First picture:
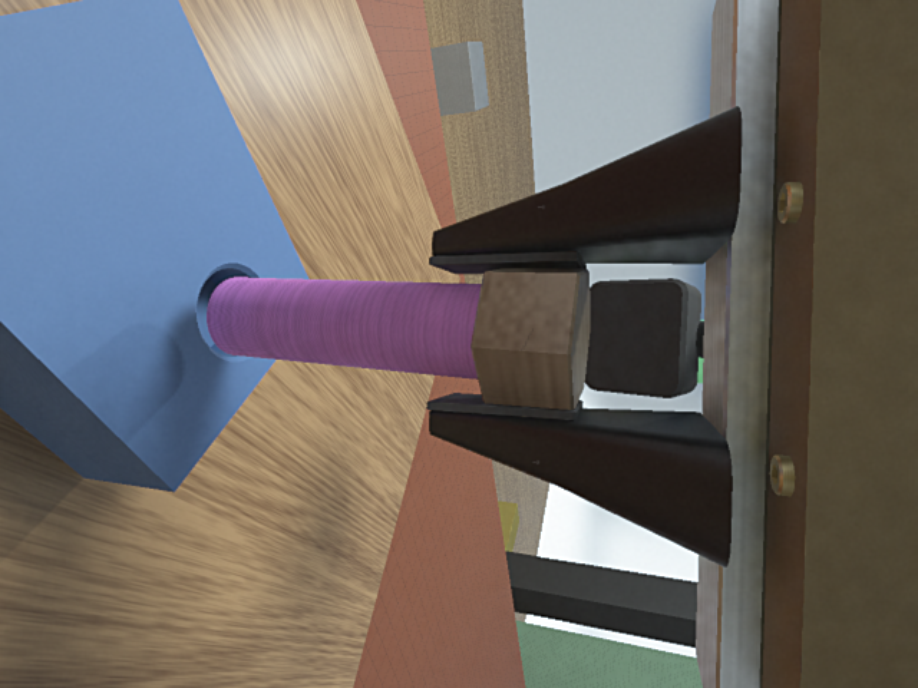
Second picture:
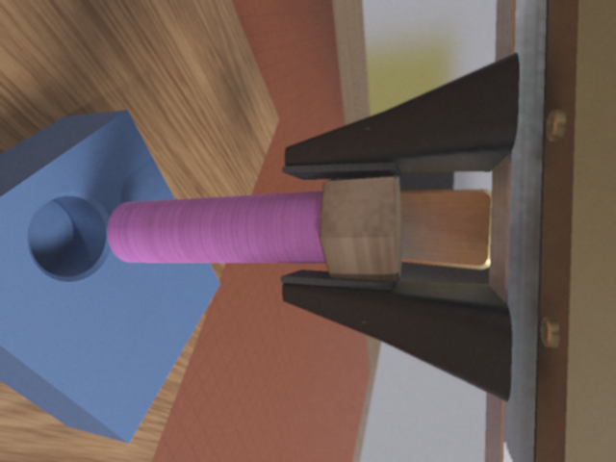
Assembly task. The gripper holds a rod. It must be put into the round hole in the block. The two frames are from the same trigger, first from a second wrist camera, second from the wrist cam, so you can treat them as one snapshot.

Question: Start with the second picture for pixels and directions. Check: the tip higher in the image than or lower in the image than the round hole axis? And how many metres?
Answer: 0.0018 m higher
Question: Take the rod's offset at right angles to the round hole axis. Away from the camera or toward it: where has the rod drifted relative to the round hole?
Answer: Away from it
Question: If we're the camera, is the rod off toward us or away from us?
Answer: away from us
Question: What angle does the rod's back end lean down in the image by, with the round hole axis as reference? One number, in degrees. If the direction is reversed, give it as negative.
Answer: -3
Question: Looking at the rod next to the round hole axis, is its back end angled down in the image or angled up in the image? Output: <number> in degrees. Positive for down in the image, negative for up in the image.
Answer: -3
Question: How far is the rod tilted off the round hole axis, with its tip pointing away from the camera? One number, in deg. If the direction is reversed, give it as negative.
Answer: -2
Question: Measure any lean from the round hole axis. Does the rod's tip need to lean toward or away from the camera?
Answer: It needs to lean away from the camera.
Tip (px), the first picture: (239, 316)
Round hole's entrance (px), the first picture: (237, 312)
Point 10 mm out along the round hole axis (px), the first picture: (268, 312)
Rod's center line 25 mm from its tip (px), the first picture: (328, 322)
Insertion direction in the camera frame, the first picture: [-0.95, -0.02, 0.31]
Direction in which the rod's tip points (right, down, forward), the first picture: [-0.93, -0.07, 0.35]
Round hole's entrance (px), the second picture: (74, 236)
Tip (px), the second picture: (132, 232)
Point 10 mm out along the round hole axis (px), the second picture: (101, 237)
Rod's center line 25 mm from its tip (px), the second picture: (203, 230)
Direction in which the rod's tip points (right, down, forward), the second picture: [-0.95, 0.02, 0.30]
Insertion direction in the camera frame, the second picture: [-0.94, -0.02, 0.33]
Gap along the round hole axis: 0.0105 m
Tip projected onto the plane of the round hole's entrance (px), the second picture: (105, 231)
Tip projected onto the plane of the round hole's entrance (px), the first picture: (204, 316)
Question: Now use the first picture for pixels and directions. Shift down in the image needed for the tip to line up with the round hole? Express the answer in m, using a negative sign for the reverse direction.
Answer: -0.0009
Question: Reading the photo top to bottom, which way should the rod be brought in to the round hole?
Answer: Toward the top
